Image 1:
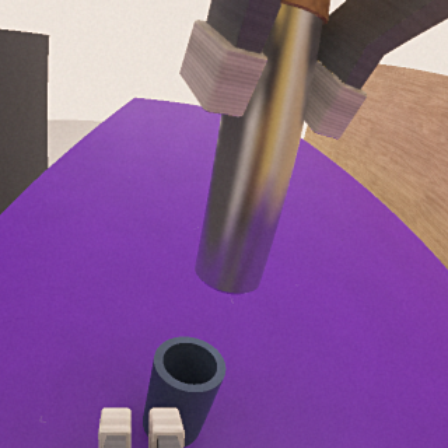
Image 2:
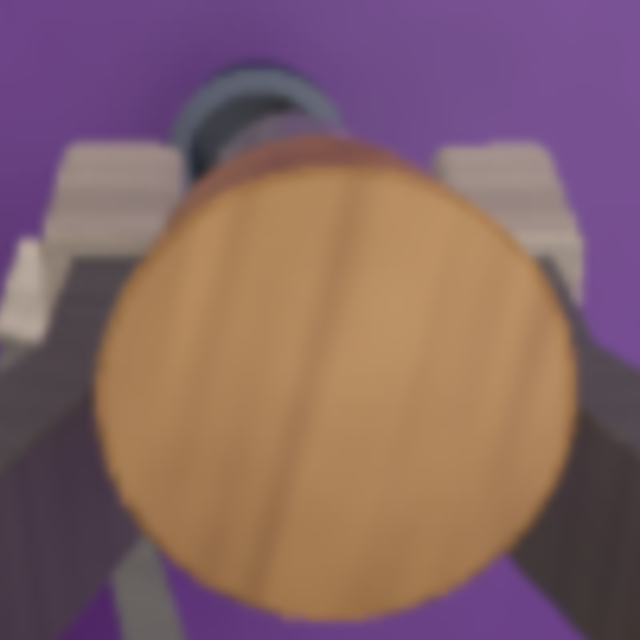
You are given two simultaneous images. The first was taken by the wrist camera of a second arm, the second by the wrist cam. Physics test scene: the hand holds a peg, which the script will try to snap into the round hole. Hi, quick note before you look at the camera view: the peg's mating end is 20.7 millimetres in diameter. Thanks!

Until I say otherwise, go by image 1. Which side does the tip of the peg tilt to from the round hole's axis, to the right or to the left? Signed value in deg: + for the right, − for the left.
1

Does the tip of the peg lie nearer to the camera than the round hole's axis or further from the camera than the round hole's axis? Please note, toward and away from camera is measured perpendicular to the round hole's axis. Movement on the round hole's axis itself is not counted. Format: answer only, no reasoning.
Further

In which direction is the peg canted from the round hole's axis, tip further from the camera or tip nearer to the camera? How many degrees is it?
Nearer, 2°

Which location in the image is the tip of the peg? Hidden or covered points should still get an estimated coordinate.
(226, 278)

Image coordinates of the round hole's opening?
(190, 362)

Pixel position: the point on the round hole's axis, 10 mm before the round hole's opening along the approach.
(195, 344)

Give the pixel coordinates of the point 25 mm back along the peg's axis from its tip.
(244, 202)

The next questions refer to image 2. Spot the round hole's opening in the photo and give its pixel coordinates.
(259, 161)

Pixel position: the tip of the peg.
(294, 196)

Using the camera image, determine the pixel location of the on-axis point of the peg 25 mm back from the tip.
(298, 218)

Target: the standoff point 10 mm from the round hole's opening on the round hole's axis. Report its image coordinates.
(259, 169)

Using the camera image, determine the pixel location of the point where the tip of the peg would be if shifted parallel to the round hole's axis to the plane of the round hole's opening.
(287, 163)

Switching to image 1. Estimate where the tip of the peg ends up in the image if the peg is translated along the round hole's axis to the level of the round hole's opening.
(200, 361)

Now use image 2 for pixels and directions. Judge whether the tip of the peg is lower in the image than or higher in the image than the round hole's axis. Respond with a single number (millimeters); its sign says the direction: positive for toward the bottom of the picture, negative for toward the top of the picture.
0.3
